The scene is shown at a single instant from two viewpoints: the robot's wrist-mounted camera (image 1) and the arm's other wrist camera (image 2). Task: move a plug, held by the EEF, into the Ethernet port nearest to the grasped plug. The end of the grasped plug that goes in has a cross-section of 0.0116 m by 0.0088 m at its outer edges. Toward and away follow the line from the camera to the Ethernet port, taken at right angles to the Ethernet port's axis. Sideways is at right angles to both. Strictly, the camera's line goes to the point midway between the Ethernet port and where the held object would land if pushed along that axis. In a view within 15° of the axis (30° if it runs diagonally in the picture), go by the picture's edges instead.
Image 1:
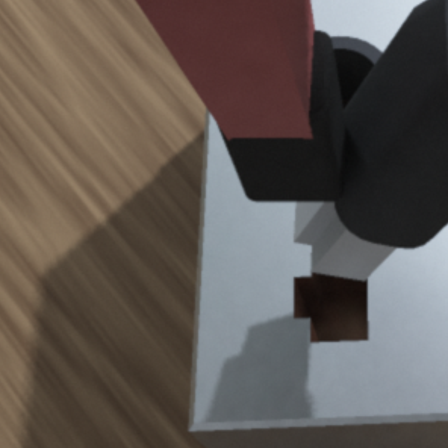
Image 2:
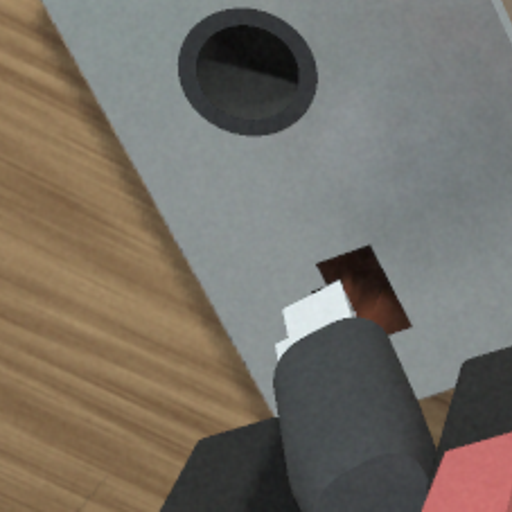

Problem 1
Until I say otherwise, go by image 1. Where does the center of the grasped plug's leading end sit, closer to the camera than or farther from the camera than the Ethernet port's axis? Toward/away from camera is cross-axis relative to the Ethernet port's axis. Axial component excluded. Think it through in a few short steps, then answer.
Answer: Image 1: tip at [338, 232], Ethernet port at [339, 295]
Image 2: tip at [331, 337], Ethernet port at [364, 295]
Let g be the gap along the axis, d the offset away from image 1's camera, and s the offset to the right in image 1
s ≈ 1.8 mm
In image 1 it looks 7.3 mm out along the axis: 0.35 g + 0.94 d - 0.02 s = 7.3
In image 2 it looks 5.3 mm out along the axis: 0.59 g - 0.43 d - 0.68 s = 5.3
Solving: g = 13.2 mm, d = 2.9 mm
=> Farther

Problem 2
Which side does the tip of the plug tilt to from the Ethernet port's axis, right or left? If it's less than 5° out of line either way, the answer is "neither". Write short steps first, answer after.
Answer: Tip at [338, 232]
30 mm back along its center line: [446, 104]
If it were straight, that would be at [309, 99]
The difference has a component of 132.8 px right
At about 10.84 px/mm, that's 132.8 / 10.84 = 12.3 mm
Its rear end leans asin(12.3 / 30) = 24° that way, so its tip points left
=> Left
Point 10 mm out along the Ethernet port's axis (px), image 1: [332, 267]
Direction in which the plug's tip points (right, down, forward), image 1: [-0.43, 0.37, 0.82]
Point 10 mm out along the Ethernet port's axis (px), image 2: [342, 345]
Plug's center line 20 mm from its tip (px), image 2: [354, 420]
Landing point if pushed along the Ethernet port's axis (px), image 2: [361, 271]
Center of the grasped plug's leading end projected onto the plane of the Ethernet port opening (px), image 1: [347, 272]

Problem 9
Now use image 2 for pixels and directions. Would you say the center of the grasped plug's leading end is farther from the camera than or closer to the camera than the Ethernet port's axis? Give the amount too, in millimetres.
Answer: 3.0 mm closer

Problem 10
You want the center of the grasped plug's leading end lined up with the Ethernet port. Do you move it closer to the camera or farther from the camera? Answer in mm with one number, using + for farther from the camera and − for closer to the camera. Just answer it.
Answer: +3.0
